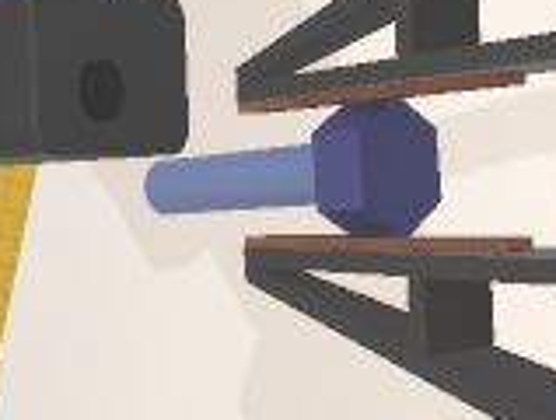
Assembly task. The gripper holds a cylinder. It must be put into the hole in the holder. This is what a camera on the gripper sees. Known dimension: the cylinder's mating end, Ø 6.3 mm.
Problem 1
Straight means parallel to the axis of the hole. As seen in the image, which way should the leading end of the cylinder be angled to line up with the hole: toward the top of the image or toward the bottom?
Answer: top
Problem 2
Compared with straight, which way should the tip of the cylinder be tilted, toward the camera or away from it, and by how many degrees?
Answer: Toward the camera, 8°
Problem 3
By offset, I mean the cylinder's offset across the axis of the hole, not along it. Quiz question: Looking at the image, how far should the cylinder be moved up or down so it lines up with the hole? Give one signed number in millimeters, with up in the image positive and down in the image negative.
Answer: +12 mm
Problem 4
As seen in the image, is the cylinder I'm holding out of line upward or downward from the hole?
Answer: downward
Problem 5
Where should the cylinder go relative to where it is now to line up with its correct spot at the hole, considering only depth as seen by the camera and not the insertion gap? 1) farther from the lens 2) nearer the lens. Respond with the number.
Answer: 2
